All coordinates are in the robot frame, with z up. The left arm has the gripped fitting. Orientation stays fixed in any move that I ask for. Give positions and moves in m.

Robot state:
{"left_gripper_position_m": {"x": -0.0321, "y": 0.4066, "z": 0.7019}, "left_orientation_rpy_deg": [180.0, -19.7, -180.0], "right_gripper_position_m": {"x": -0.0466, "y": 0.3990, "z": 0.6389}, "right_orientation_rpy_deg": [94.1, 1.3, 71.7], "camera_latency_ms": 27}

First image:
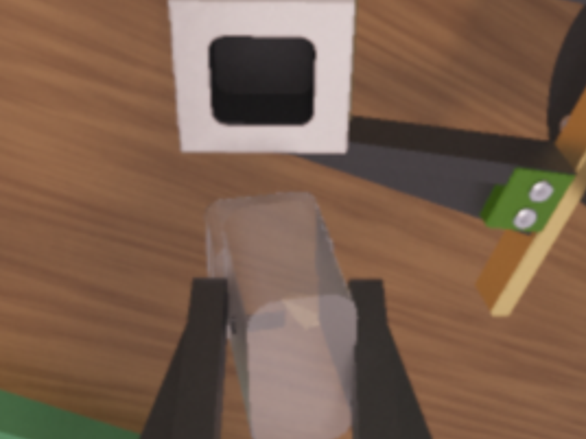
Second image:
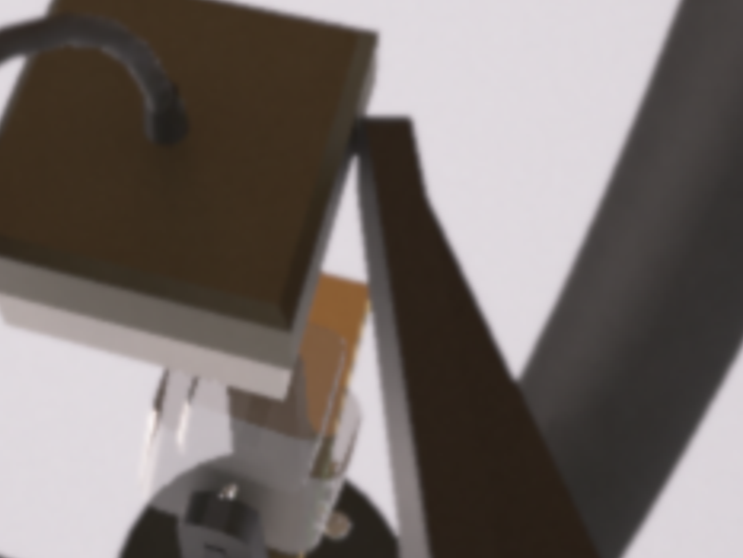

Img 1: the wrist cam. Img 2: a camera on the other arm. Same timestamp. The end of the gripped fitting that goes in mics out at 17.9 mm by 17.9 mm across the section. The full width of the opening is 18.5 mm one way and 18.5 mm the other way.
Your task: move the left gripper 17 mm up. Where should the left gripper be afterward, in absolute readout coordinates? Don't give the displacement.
{"x": -0.0321, "y": 0.4066, "z": 0.7189}
